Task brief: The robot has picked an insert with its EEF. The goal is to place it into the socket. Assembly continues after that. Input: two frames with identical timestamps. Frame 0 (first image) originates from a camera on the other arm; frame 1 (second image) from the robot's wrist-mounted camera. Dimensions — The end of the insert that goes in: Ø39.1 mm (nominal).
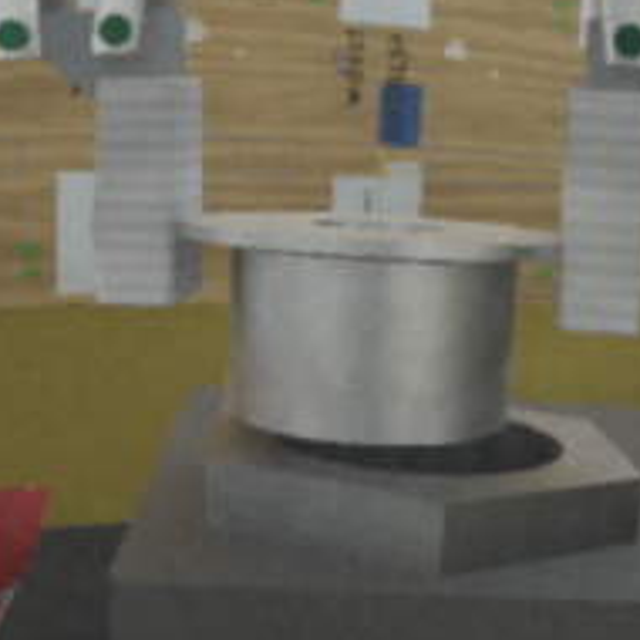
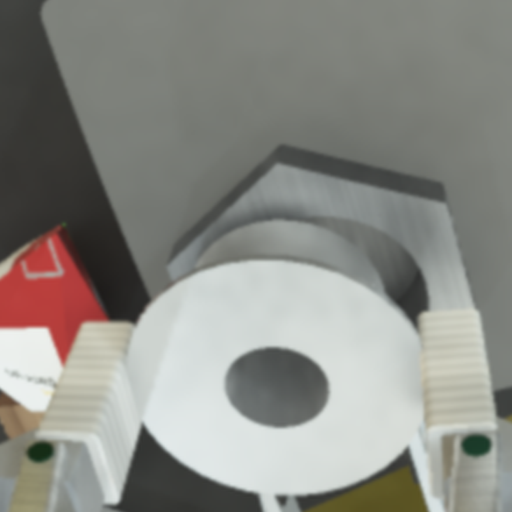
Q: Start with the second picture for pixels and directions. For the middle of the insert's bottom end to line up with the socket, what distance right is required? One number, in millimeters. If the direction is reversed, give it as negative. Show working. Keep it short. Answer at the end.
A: Leading end at [286, 306], socket at [326, 305]
Gap along the axis ≈ 2.5 mm
Pushed straight in, it lands at [287, 299]
Its miss has a component of 39.7 px left
Scale that way ≈ 5.06 px/mm
Offset = 39.7 / 5.06 = 7.8 mm
Final answer: 7.8
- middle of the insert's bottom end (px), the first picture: [366, 410]
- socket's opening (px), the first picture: [418, 436]
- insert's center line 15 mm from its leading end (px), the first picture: [372, 304]
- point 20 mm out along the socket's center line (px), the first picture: [427, 292]
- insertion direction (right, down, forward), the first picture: [-0.04, 0.94, 0.34]
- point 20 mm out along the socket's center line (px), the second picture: [323, 365]
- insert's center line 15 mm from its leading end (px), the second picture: [281, 351]
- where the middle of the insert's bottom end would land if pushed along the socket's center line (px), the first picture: [365, 428]
